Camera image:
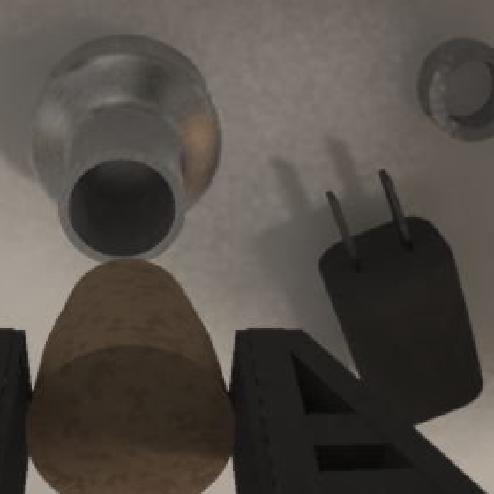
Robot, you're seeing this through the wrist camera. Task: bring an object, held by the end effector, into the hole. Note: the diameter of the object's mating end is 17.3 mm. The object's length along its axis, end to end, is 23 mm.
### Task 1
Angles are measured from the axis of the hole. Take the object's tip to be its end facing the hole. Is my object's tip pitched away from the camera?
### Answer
Yes.
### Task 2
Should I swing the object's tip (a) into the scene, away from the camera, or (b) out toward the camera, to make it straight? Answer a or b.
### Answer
b
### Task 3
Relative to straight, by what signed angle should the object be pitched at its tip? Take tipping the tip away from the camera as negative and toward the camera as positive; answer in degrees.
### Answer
+4°
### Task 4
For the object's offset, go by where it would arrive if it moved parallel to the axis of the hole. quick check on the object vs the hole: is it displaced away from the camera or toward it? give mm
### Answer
toward the camera, 6.3 mm
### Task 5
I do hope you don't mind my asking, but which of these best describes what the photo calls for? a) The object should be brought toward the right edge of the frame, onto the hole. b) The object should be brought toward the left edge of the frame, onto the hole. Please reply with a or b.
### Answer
b
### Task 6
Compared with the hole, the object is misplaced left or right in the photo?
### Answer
Right
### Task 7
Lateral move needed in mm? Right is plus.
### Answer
-1.2 mm
